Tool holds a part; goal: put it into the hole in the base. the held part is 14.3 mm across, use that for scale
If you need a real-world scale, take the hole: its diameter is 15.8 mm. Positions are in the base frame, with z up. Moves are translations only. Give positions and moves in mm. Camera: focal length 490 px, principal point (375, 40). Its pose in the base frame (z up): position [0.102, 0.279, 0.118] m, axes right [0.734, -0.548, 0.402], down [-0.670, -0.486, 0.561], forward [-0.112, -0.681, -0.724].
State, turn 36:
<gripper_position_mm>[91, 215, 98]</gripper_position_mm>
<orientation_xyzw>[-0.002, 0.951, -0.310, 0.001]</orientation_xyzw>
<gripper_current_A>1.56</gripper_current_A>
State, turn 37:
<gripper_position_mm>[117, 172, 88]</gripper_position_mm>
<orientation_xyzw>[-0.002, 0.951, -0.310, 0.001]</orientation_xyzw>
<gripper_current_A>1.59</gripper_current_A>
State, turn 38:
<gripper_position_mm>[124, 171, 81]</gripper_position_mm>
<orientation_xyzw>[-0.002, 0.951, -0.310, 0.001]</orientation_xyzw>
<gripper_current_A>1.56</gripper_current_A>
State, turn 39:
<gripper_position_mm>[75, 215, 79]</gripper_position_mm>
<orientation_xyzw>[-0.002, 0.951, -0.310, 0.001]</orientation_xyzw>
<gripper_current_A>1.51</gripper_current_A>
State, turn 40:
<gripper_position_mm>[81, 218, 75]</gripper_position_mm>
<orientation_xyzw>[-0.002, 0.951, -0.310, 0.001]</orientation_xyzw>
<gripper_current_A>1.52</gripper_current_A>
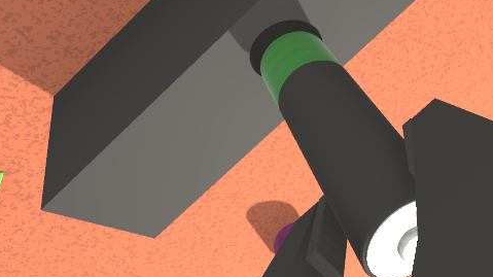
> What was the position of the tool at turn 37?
[117, 172, 88]
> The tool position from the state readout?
[81, 218, 75]
